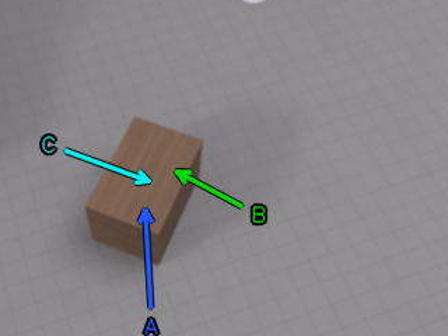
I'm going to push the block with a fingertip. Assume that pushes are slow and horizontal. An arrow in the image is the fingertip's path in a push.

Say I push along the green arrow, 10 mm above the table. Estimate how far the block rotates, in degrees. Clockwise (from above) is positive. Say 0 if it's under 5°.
-30
